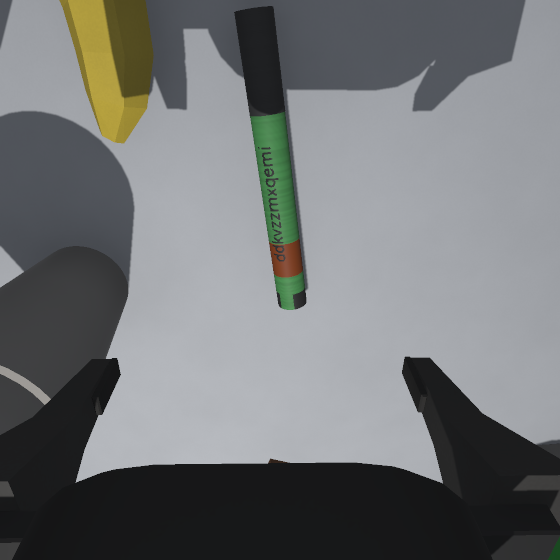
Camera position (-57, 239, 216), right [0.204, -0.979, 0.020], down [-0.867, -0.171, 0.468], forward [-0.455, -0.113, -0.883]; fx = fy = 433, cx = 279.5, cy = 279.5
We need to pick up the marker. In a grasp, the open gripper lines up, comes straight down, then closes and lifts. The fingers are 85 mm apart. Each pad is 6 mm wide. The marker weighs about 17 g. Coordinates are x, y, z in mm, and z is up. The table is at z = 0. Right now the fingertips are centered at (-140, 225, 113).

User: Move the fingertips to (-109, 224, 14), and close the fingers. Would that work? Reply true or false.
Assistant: false
